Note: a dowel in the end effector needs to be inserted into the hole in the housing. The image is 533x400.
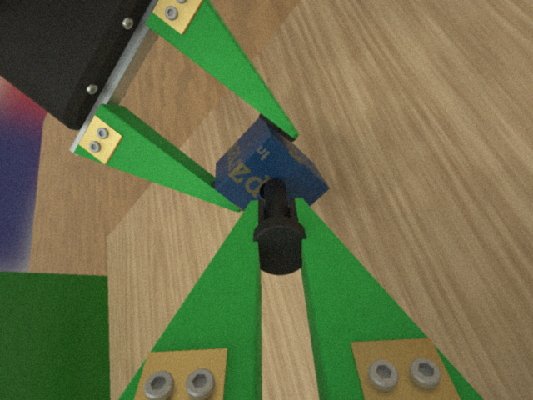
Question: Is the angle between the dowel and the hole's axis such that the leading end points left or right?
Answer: Right
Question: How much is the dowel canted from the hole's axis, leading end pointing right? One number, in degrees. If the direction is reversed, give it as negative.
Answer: +5.1
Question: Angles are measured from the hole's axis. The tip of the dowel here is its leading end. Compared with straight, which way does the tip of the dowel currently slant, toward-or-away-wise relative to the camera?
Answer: Away from the camera
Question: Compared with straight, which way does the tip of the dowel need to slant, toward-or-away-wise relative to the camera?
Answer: Toward the camera
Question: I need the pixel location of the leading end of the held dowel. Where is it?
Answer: (275, 188)
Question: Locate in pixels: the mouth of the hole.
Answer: (270, 190)
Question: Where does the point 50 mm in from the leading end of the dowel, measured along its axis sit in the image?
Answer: (280, 251)
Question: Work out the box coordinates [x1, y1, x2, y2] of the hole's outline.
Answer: [259, 180, 281, 200]
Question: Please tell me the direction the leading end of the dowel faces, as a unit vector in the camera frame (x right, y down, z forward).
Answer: [-0.01, -0.44, 0.90]
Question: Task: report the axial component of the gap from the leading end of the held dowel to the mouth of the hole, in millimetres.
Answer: 2 mm
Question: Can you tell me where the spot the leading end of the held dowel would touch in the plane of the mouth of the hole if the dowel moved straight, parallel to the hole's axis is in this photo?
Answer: (274, 186)
